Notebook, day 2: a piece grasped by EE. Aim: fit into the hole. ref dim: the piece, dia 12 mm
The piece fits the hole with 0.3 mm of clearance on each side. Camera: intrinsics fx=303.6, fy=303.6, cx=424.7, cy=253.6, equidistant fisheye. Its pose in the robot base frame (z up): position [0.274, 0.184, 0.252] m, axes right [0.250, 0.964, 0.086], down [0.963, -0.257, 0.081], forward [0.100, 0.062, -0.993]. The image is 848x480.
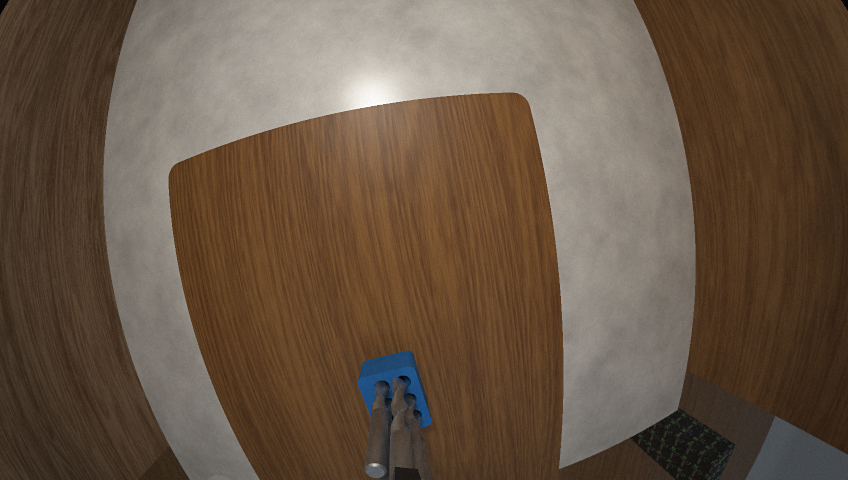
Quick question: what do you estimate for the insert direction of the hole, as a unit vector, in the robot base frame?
[0.00, 0.00, -1.00]

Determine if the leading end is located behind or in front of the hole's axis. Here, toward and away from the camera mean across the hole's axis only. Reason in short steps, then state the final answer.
Leading end at (399, 381), hole at (403, 382)
Gap along the axis ≈ 1.9 mm
Pushed straight in, it lands at (399, 380)
Its miss has a component of 1.6 px toward the viewer
Scale that way ≈ 1.07 px/mm
Offset = 1.6 / 1.07 = 1.5 mm
Answer: in front

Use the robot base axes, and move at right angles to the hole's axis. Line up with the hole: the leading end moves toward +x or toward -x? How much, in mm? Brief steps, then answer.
Move to the right ≈ 2.9 mm, along [0.25, 0.97, 0.00]
Move away from the viewer ≈ 1.5 mm, along [0.97, -0.25, 0.00]
x: 2.9 × 0.25 + 1.5 × 0.97 = 2.2 mm
Answer: +x, 2.2 mm

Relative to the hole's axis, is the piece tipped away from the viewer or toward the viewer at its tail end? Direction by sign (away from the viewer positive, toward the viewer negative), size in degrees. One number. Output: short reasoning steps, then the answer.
Leading end at (399, 381)
50 mm back along its center line: (400, 416)
If it were straight, that would be at (400, 417)
The difference has a component of 0.7 px toward the viewer
At about 1.22 px/mm, that's 0.7 / 1.22 = 0.6 mm
Its tail end leans asin(0.6 / 50) = 1° that way, so its leading end points away from the viewer
Answer: -1

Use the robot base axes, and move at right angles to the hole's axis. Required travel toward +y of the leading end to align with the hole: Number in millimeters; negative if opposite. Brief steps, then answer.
Move to the right ≈ 2.9 mm, along [0.25, 0.97, 0.00]
Move away from the viewer ≈ 1.5 mm, along [0.97, -0.25, 0.00]
y: 2.9 × 0.97 + 1.5 × -0.25 = 2.4 mm
Answer: 2.4

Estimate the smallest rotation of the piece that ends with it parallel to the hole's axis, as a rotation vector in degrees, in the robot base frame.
[0, 1, 0]

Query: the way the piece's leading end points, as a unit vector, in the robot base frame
[0.01, 0.00, -1.00]

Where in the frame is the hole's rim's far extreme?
(403, 388)

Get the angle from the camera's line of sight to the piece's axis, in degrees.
28°

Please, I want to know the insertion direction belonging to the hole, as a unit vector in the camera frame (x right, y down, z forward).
[-0.09, -0.08, 0.99]

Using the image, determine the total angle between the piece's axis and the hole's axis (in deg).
1°
